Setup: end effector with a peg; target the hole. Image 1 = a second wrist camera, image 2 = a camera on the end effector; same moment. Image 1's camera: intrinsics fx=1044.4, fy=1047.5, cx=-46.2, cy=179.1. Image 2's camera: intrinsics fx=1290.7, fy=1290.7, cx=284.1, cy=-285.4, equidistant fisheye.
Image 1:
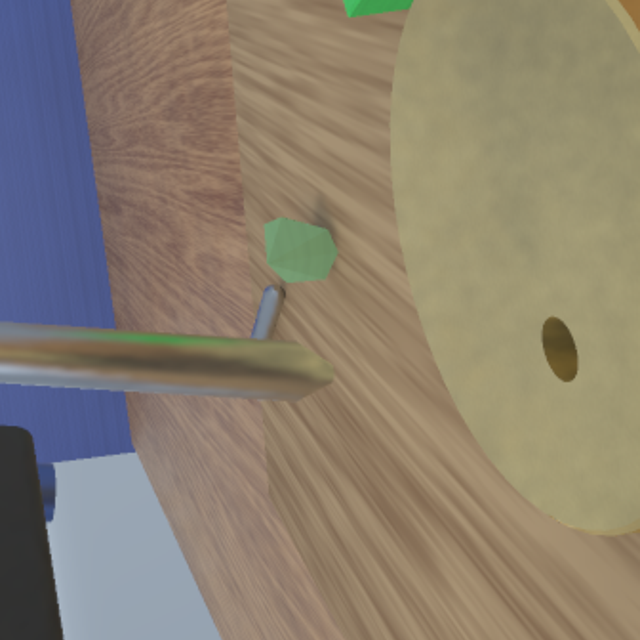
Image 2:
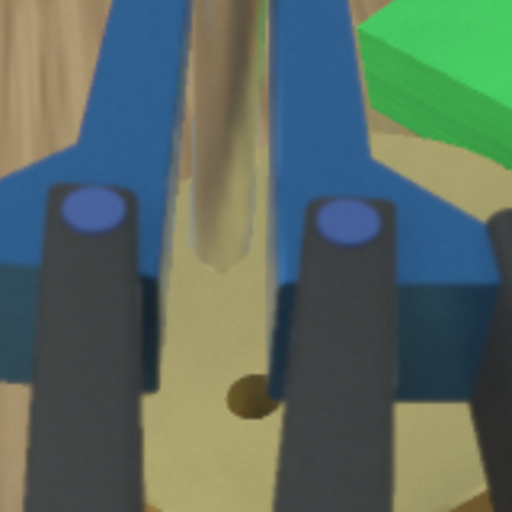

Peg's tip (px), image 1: [329, 373]
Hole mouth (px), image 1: [559, 349]
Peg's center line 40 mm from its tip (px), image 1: [49, 355]
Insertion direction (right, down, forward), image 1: [0.99, -0.14, -0.04]
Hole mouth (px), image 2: [255, 396]
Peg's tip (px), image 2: [219, 267]
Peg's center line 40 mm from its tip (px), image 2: [229, 49]
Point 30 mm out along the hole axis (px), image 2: [216, 277]
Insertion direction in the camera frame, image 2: [0.17, 0.90, 0.41]
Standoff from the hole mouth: 32 mm
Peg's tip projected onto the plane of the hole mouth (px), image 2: [260, 395]
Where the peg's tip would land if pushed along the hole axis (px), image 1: [559, 343]
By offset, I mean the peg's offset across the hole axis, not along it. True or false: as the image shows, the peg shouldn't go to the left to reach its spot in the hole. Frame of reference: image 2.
False
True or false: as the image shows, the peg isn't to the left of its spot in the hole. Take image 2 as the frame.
True
